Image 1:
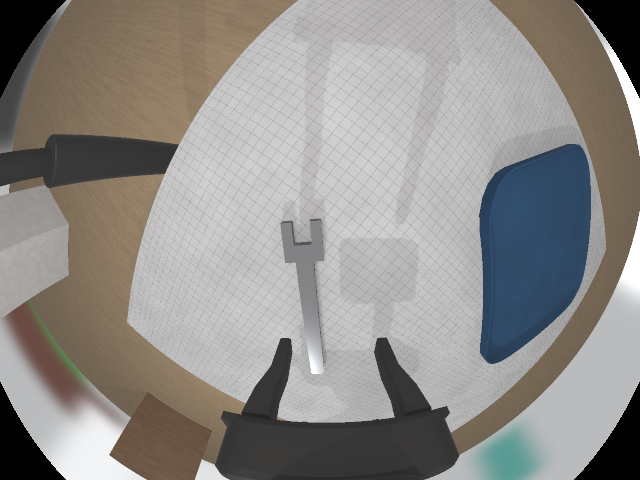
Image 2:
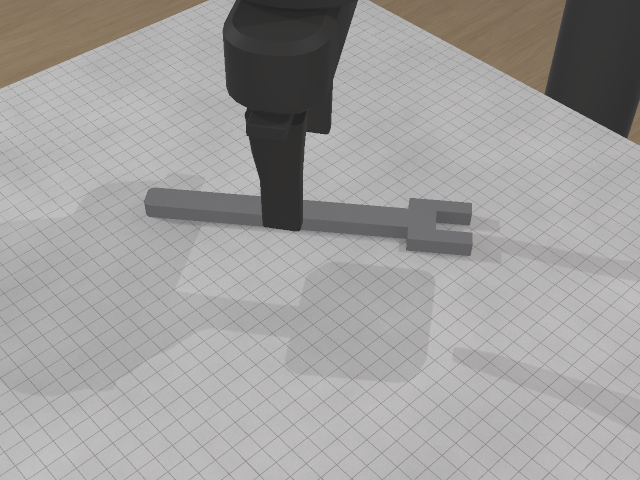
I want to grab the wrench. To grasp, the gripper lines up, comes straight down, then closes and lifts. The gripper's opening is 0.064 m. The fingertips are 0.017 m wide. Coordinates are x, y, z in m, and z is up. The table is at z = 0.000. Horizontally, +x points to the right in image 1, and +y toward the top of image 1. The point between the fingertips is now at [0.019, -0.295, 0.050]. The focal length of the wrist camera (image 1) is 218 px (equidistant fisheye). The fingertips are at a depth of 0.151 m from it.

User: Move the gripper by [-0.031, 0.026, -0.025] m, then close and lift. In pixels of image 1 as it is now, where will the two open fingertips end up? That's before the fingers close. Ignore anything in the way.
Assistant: [256, 300] and [335, 303]

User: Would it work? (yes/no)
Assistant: no

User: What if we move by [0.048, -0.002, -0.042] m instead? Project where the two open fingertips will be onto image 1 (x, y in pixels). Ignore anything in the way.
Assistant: [349, 317] and [413, 314]

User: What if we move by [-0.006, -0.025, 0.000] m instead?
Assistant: [287, 366] and [364, 366]

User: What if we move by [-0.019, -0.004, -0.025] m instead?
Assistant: [274, 329] and [348, 331]

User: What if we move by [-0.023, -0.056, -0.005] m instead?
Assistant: [273, 381] and [341, 384]

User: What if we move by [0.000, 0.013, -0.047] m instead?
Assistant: [297, 300] and [367, 300]

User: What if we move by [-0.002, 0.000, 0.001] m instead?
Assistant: [289, 347] and [373, 347]

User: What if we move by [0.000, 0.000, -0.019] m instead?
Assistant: [294, 330] and [370, 330]

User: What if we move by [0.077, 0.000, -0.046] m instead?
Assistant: [378, 312] and [437, 307]
